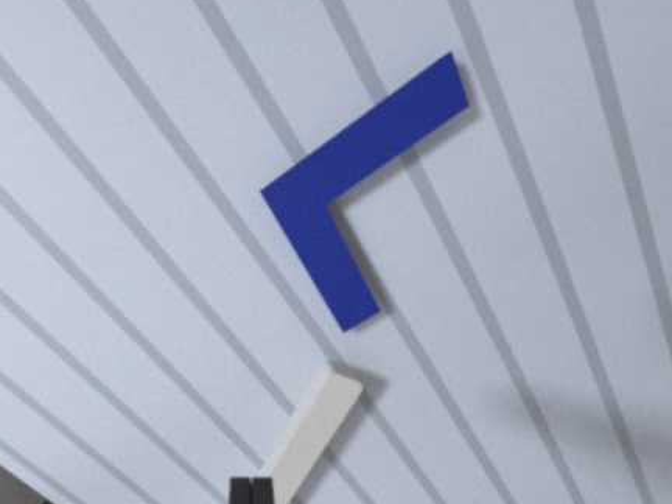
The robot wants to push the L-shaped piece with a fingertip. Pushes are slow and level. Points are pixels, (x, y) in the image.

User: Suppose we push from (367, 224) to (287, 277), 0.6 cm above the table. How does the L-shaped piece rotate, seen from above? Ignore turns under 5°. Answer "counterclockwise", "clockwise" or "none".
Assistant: clockwise
